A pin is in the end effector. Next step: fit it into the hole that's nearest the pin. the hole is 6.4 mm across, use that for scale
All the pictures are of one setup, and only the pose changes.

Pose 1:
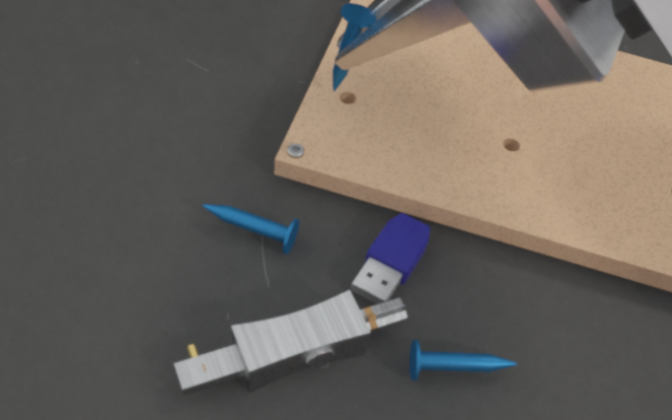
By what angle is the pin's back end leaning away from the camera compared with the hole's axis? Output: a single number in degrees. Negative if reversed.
7
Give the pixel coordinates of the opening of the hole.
(347, 97)
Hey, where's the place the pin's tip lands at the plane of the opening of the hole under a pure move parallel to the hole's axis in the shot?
(333, 96)

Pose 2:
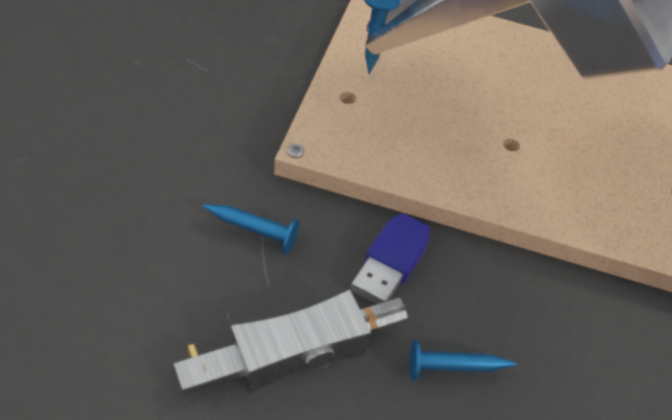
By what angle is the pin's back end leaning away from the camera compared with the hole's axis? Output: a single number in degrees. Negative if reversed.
0
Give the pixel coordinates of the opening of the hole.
(347, 97)
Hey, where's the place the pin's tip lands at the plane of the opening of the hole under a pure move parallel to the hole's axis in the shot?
(364, 99)

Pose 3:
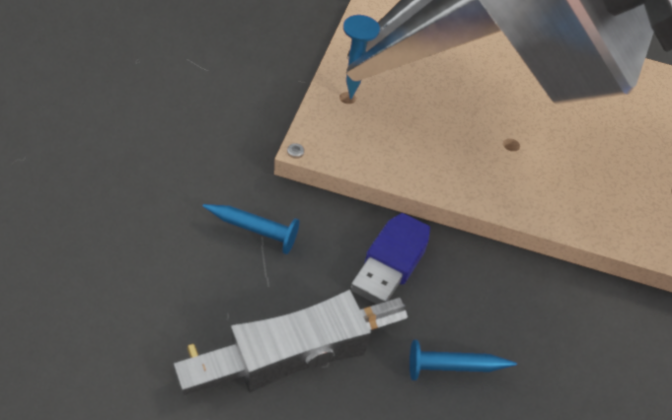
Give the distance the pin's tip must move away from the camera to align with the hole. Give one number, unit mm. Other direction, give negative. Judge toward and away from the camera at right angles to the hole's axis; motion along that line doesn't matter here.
2
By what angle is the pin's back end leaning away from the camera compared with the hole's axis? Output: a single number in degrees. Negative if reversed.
-1
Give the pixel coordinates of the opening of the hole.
(347, 97)
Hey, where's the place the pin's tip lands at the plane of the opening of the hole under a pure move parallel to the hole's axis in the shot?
(350, 101)
